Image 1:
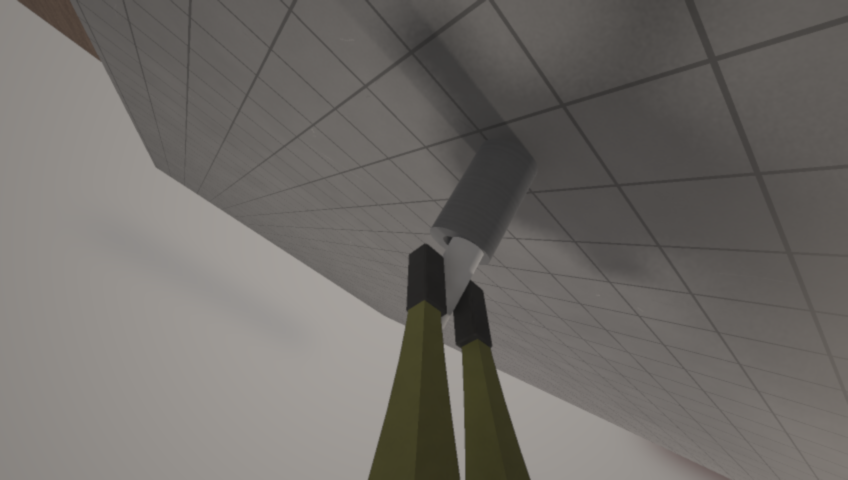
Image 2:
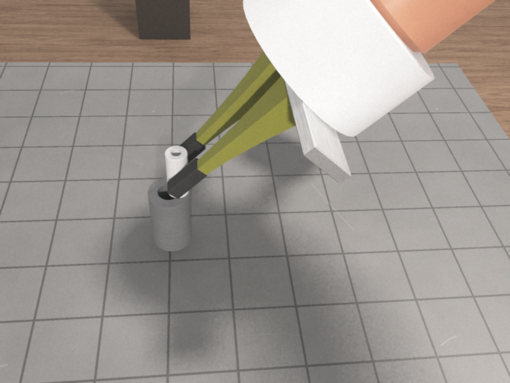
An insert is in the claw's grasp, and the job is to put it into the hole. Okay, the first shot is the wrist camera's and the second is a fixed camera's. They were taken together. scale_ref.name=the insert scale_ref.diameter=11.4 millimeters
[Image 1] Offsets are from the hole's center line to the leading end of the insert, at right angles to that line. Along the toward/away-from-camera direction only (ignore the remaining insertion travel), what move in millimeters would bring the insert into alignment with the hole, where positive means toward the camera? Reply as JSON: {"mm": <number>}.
{"mm": -4.6}
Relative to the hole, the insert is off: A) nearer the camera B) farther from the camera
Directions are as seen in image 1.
A
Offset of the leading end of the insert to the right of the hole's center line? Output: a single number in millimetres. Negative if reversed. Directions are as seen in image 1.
2.5
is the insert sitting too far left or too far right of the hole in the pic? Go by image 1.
too far right
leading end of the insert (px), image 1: (467, 246)
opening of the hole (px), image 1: (459, 246)
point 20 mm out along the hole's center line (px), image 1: (429, 298)
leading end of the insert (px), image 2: (178, 190)
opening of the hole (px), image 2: (168, 191)
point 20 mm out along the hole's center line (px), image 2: (166, 164)
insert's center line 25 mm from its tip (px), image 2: (176, 156)
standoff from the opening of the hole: 0.2 mm
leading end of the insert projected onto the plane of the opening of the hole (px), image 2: (178, 190)
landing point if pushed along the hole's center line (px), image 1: (467, 246)
